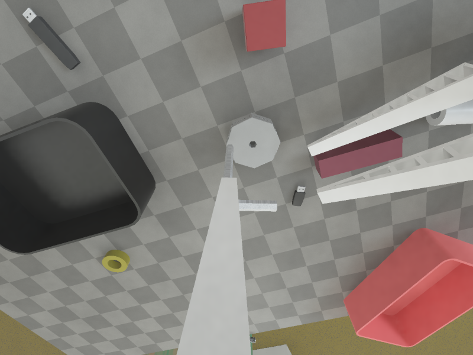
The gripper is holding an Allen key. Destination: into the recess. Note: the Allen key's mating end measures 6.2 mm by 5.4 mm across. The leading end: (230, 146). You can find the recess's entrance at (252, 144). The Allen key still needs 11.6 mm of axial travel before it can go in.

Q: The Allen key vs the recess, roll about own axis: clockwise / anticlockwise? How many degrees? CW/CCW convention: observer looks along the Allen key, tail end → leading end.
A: Hard to tell from this view: somewhere between 27 deg clockwise and 10 deg anticlockwise. A closer look or another angle would help.
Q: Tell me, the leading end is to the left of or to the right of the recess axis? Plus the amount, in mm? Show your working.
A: Leading end at (230, 146), recess at (252, 144)
Gap along the axis ≈ 11.6 mm
Pushed straight in, it lands at (230, 141)
Its miss has a component of 22.4 px to the left
Scale that way ≈ 1.11 px/mm
Offset = 22.4 / 1.11 = 20.2 mm
=> 20.2 mm left
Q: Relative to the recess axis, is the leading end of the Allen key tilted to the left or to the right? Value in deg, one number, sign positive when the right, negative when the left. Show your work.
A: Leading end at (230, 146)
30 mm back along its center line: (228, 162)
If it were straight, that would be at (228, 162)
The difference has a component of 0.0 px to the left
At about 1.33 px/mm, that's 0.0 / 1.33 = 0.0 mm
Its tail end leans asin(0.0 / 30) = 0° that way
=> 0
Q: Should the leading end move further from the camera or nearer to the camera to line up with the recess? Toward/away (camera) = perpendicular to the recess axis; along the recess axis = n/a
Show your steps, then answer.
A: Leading end at (230, 146), recess at (252, 144)
Gap along the axis ≈ 11.6 mm
Pushed straight in, it lands at (230, 141)
Its miss has a component of 3.8 px nearer to the camera
Scale that way ≈ 1.03 px/mm
Offset = 3.8 / 1.03 = 3.7 mm
=> Further
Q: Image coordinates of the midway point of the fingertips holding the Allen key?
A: (229, 186)
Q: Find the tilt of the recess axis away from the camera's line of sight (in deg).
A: 23
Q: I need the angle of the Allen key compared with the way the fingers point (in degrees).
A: 0
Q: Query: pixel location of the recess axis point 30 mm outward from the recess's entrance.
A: (254, 159)
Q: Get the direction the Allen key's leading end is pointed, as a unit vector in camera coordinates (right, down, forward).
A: [0.01, -0.51, 0.86]
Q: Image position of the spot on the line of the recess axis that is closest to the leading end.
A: (253, 149)
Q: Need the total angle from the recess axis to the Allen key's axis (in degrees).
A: 0
